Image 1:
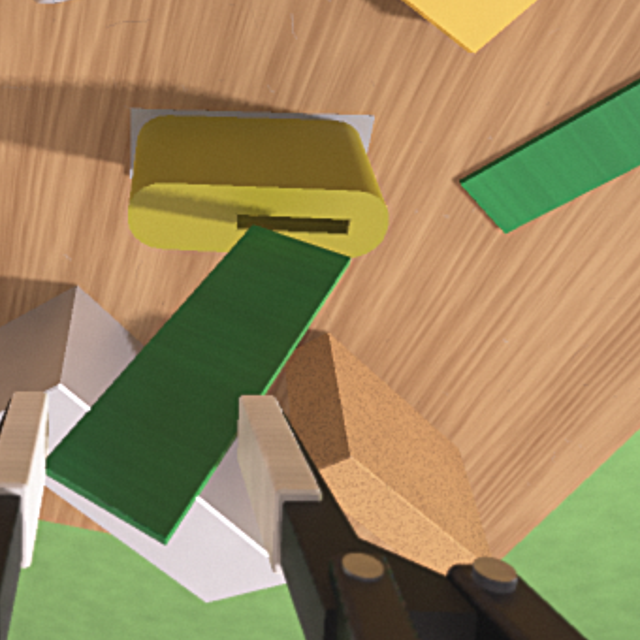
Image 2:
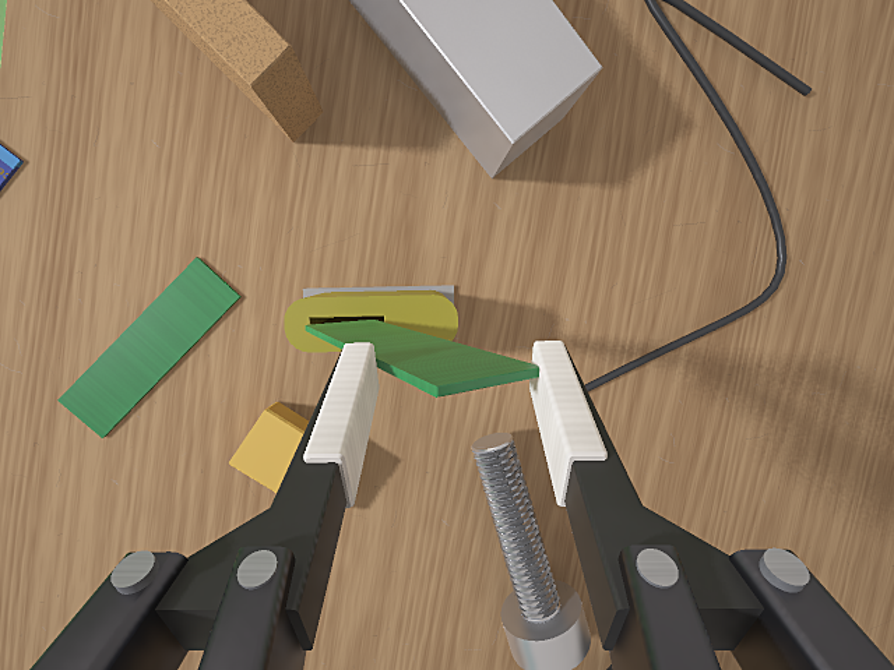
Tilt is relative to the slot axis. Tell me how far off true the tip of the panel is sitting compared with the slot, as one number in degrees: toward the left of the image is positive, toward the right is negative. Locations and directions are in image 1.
-26°
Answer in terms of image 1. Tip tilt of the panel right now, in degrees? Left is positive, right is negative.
-26°
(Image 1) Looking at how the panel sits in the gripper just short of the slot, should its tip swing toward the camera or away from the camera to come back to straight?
Its tip should swing 9° toward the camera.
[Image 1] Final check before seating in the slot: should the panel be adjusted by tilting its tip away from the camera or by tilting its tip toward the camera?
It should be adjusted by tilting its tip 9° toward the camera.
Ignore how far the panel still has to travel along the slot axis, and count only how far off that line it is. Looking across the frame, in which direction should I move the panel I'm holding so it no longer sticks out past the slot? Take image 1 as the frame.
To the left.
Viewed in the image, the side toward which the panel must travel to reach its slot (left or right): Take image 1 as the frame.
Left
